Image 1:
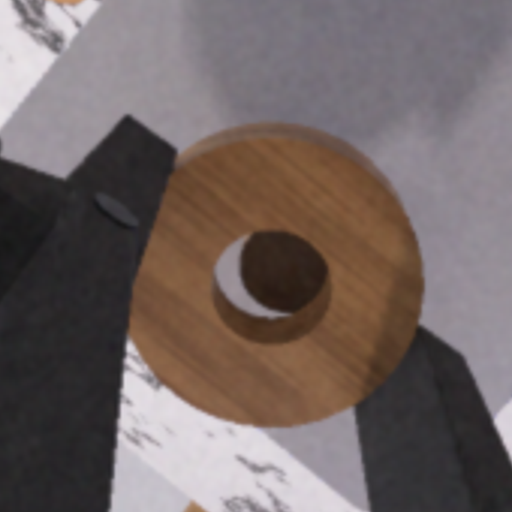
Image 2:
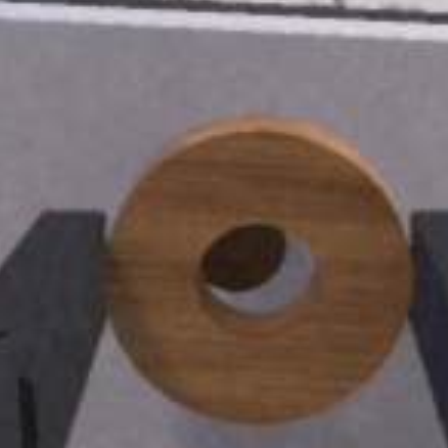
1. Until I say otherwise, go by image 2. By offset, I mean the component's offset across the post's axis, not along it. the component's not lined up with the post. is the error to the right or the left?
to the right
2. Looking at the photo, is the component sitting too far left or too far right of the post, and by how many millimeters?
Too far right, 2.3 mm
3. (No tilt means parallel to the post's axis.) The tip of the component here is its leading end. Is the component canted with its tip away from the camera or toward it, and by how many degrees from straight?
Tip away from the camera, 4.5°
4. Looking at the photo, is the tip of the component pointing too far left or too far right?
It's pointing too far right.
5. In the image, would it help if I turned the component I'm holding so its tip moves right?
No
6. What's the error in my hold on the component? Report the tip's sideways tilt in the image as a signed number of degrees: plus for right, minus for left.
4.1°
